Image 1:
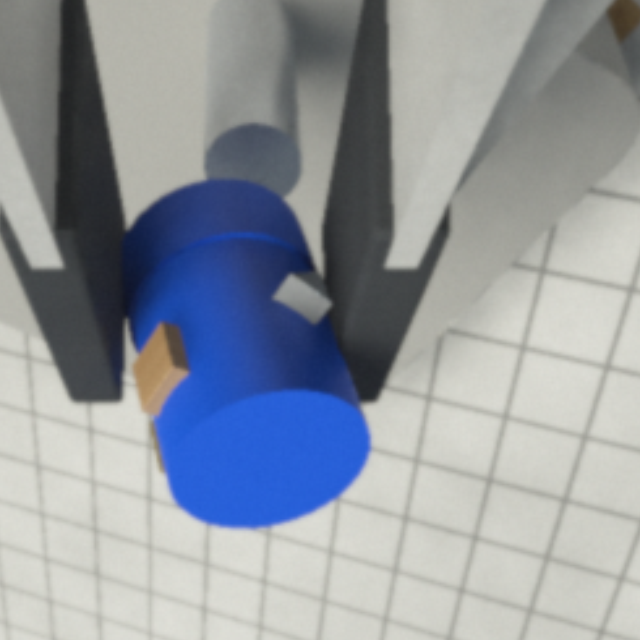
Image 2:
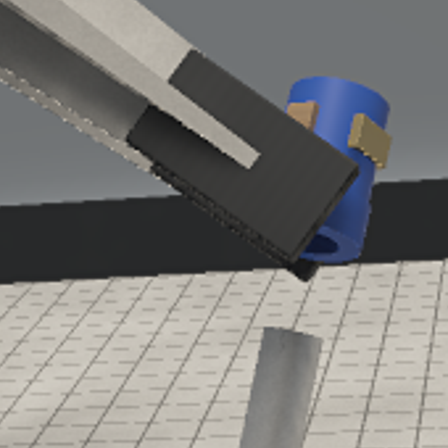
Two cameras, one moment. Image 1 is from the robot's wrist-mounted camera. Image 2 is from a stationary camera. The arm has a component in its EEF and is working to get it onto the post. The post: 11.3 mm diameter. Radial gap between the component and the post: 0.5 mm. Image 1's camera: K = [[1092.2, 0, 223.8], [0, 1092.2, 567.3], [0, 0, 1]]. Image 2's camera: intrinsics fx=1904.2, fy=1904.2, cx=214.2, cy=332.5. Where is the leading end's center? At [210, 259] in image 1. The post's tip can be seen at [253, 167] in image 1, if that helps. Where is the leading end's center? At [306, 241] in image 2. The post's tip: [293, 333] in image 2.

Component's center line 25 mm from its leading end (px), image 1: [261, 433]
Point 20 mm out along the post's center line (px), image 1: [255, 284]
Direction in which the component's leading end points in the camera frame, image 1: [-0.19, -0.81, 0.56]
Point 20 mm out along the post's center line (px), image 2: [315, 229]
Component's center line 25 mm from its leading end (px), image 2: [335, 118]
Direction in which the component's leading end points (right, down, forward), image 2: [-0.23, 0.93, -0.27]
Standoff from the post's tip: 16.7 mm
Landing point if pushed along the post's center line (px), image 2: [288, 330]
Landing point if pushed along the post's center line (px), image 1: [211, 163]

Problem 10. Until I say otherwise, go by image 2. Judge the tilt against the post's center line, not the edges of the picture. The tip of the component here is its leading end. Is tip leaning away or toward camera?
toward

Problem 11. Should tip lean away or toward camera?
away

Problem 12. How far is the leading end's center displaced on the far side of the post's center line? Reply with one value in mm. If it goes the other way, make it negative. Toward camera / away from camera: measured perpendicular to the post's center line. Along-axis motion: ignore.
-4.7
